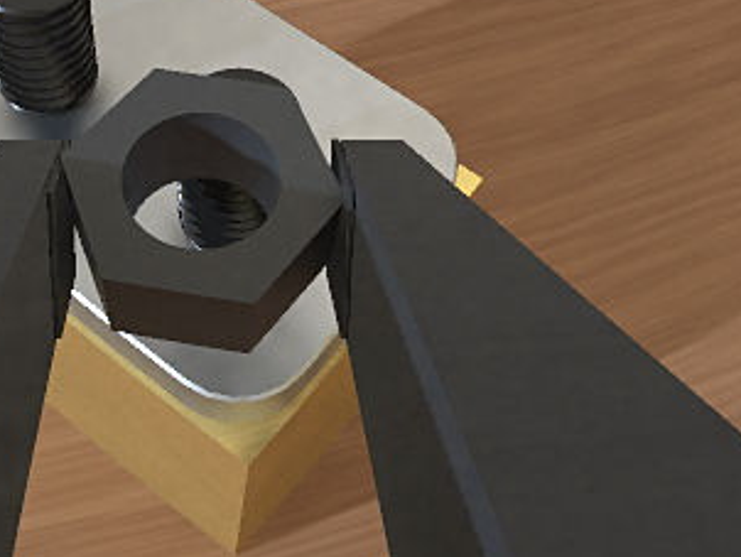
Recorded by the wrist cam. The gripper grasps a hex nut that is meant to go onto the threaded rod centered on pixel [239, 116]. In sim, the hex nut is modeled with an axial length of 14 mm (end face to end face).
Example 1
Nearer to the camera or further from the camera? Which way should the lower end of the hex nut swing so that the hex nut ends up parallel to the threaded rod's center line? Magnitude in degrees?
0°

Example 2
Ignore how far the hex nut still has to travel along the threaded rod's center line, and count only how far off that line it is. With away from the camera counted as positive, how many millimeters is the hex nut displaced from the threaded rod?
-17.5 mm

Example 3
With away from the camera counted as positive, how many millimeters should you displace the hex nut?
17.5 mm

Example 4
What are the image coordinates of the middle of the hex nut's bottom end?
x=201, y=239

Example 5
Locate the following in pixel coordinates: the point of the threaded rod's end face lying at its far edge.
x=240, y=68

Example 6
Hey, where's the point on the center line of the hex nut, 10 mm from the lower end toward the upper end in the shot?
x=201, y=196

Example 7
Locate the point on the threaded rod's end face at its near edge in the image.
x=239, y=167

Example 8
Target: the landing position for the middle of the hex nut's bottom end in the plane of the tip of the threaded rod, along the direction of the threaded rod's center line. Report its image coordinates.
x=201, y=244

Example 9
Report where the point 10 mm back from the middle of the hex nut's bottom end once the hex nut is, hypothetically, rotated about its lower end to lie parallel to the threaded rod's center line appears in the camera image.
x=201, y=196
